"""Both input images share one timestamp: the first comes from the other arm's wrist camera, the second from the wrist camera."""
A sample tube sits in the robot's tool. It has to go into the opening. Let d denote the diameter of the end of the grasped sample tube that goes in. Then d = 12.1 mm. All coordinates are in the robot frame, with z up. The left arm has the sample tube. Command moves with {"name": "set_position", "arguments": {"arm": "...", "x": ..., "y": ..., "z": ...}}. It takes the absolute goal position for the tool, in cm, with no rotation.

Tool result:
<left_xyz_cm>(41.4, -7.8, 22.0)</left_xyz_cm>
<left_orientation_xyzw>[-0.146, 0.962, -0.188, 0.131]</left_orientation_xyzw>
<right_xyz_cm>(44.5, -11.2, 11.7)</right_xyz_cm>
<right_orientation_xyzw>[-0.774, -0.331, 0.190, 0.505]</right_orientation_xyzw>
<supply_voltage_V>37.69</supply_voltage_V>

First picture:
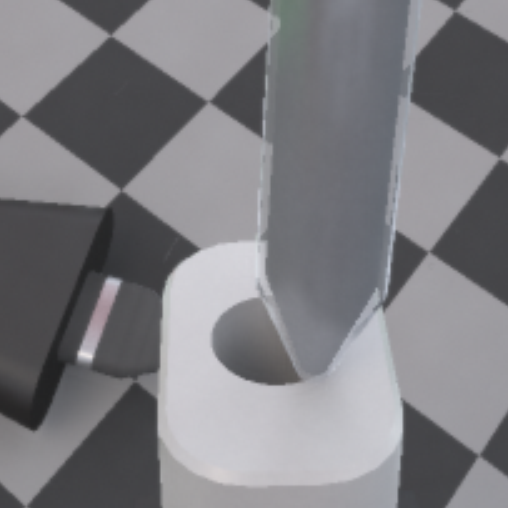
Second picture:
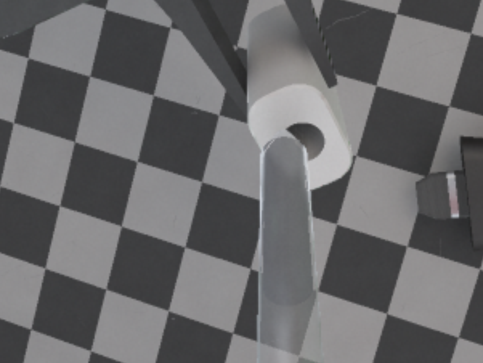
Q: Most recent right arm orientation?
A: [-0.774, -0.331, 0.190, 0.505]
